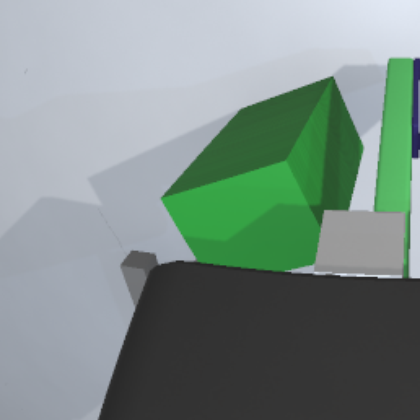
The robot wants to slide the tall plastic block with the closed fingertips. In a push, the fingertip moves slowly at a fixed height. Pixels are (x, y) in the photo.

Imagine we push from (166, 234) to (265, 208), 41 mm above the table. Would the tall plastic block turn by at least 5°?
Yes.
